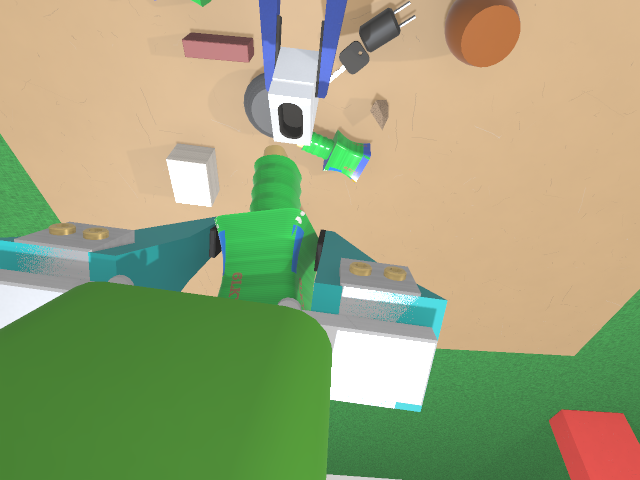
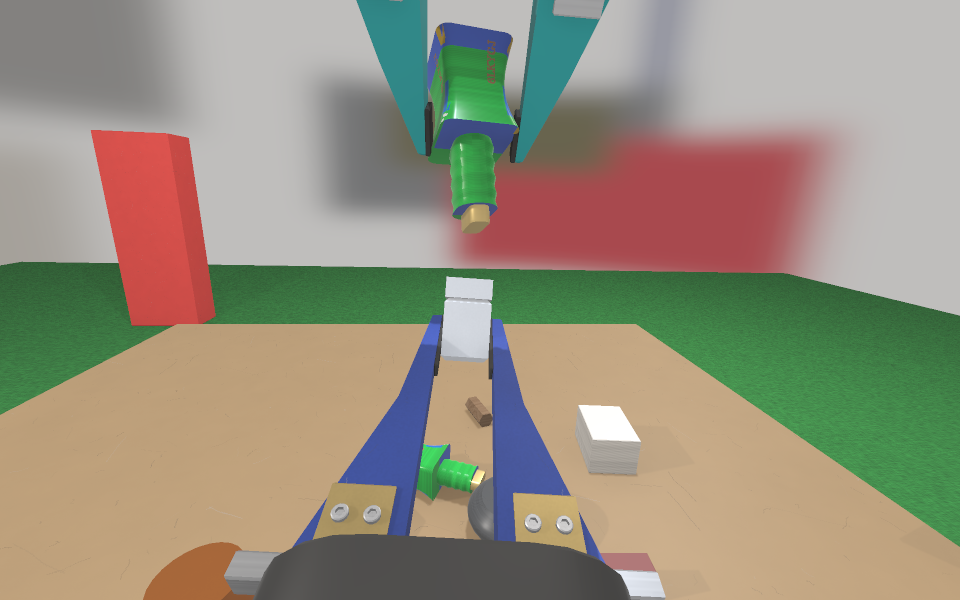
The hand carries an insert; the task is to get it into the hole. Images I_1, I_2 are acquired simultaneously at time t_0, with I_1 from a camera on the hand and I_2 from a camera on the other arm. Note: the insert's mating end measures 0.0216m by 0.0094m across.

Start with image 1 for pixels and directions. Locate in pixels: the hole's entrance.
[290, 122]
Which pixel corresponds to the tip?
[279, 159]
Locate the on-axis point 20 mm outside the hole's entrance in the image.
[283, 153]
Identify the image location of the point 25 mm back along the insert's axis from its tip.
[276, 206]
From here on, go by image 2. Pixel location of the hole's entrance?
[469, 283]
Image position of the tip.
[475, 227]
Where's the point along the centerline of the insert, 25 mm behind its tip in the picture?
[472, 175]
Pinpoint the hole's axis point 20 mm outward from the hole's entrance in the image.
[472, 240]
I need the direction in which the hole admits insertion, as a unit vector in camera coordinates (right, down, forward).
[-0.07, 0.99, -0.09]
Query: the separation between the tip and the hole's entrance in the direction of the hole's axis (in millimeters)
26
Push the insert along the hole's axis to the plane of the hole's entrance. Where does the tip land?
[471, 282]
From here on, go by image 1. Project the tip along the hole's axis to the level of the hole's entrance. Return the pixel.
[288, 118]
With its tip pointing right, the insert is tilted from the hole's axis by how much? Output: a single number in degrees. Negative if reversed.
-7.1
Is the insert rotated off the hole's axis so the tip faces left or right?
Left
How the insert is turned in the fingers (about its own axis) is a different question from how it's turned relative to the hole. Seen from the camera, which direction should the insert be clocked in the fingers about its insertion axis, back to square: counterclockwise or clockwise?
clockwise
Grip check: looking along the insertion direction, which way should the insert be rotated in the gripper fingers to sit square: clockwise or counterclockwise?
Clockwise
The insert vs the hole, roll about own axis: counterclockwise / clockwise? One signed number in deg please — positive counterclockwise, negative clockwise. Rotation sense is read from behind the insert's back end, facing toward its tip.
14.7
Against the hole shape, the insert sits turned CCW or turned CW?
CCW
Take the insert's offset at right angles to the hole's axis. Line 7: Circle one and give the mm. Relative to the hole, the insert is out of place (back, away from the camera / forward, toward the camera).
Forward, toward the camera, 2 mm
